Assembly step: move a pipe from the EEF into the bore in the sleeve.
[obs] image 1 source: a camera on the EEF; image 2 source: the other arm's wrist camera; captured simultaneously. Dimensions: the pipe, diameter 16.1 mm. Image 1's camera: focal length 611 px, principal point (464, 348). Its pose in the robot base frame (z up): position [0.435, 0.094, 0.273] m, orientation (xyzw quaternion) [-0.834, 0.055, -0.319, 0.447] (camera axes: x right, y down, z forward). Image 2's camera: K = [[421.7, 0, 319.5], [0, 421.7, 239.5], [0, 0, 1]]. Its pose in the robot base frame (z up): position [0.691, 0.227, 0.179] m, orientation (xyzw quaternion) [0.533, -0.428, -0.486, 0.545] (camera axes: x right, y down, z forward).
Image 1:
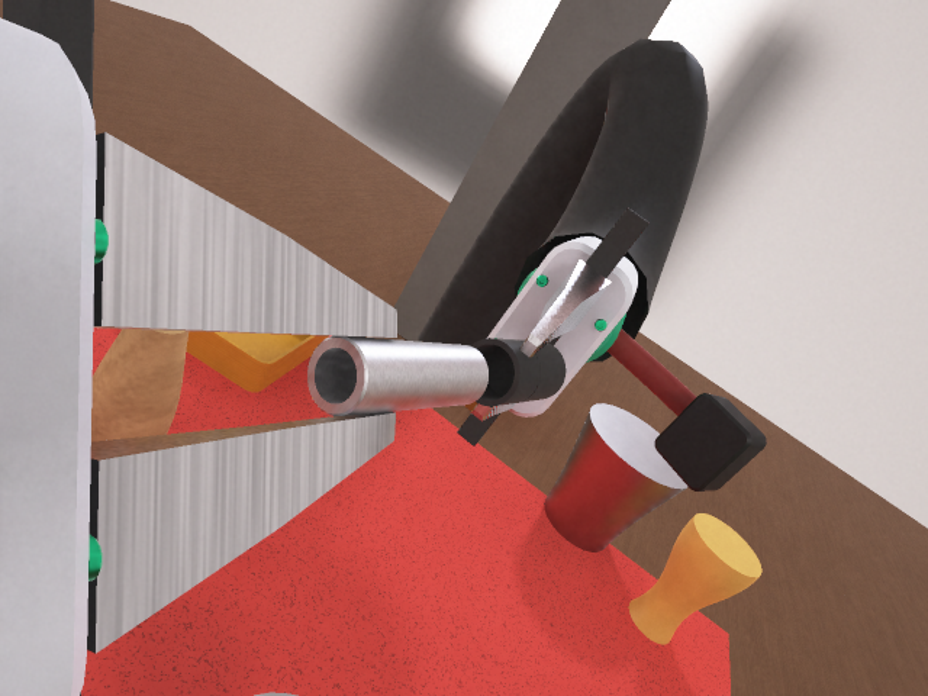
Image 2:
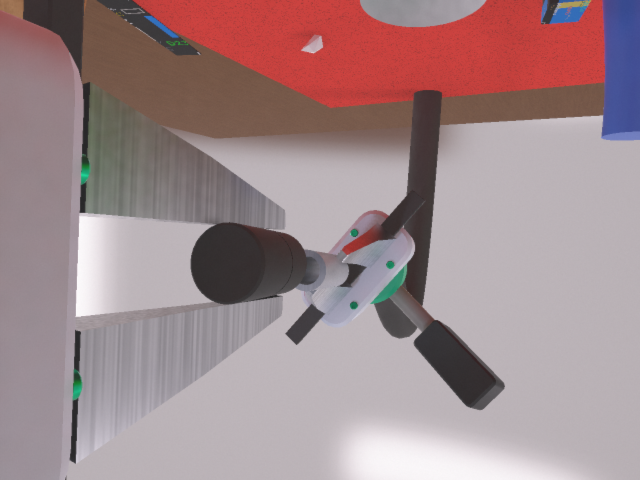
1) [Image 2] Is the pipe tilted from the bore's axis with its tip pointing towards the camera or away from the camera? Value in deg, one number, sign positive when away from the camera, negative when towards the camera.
-0.5

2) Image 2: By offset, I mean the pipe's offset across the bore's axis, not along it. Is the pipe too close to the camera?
Yes.

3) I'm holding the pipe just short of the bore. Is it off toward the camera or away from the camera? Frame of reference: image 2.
It's off toward the camera.

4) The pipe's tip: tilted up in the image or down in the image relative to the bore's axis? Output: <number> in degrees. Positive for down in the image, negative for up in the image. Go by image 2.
-1.1

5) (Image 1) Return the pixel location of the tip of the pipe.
(462, 374)

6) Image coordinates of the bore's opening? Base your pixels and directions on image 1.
(489, 372)

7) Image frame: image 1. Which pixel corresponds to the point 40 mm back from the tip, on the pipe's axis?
(365, 375)

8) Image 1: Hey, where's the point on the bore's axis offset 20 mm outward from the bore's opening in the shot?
(454, 373)

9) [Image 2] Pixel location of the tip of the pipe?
(305, 270)

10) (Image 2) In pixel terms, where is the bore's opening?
(277, 263)

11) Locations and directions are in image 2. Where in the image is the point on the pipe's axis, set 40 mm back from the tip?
(328, 270)

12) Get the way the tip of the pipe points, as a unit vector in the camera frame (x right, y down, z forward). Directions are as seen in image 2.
[-0.24, -0.07, -0.97]

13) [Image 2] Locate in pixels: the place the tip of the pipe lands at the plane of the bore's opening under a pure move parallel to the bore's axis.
(286, 271)

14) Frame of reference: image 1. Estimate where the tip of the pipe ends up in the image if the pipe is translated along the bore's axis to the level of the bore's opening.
(502, 373)
